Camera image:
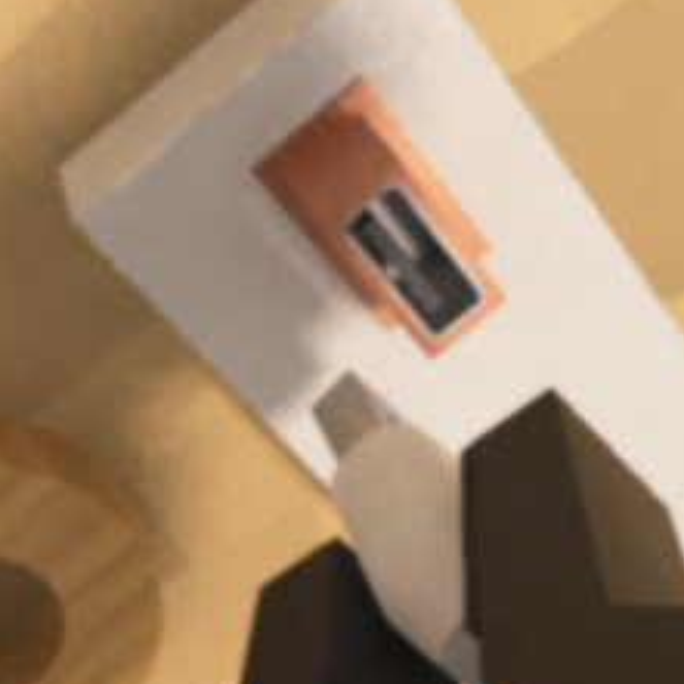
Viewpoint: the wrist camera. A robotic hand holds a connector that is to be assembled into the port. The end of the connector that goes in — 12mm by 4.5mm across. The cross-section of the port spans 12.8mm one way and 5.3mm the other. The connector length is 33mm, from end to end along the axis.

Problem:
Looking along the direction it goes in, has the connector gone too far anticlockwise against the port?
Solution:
Yes
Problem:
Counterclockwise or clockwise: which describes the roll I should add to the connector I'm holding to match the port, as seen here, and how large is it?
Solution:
Clockwise, 8°.
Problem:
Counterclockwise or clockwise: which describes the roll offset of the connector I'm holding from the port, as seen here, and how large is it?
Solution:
Counterclockwise, 8°.
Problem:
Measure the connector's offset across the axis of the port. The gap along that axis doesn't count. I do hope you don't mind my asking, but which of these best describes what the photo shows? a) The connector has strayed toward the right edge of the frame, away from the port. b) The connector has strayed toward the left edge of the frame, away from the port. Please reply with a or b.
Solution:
b
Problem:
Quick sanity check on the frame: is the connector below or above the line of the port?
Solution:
Below
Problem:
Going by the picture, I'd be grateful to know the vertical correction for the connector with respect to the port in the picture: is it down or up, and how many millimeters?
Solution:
Up, 10.6 mm
